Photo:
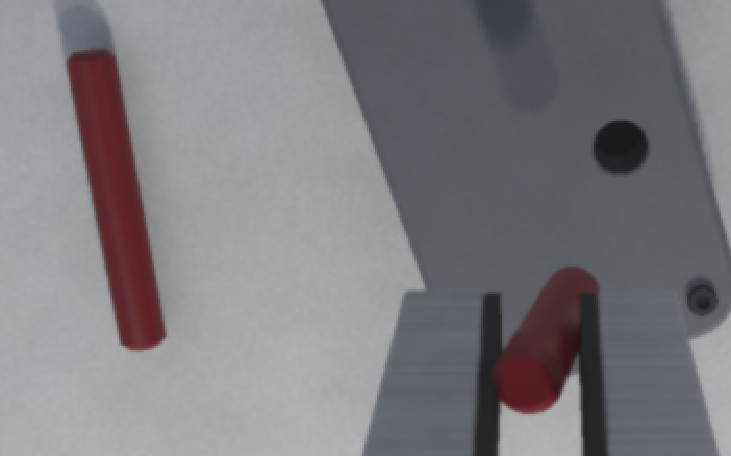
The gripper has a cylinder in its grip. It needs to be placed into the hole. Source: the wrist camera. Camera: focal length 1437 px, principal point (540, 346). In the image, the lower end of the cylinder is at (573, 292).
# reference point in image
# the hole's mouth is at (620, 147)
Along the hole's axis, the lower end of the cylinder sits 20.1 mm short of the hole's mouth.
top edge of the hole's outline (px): (621, 120)
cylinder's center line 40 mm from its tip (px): (529, 376)
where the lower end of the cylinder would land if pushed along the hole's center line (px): (569, 245)

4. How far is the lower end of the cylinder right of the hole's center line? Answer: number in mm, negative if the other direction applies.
-6.4

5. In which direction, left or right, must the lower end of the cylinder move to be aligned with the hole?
right
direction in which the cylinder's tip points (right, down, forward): [0.12, -0.23, 0.97]

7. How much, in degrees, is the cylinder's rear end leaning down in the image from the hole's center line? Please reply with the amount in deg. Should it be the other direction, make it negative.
-7

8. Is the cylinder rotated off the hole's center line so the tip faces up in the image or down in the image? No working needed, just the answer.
down

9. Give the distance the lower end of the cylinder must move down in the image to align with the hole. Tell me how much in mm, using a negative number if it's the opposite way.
-13.2

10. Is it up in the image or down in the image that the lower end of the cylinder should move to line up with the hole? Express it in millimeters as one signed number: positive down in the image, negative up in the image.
-13.2
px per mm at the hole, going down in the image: 7.7
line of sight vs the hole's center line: 13°
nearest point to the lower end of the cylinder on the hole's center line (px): (629, 184)
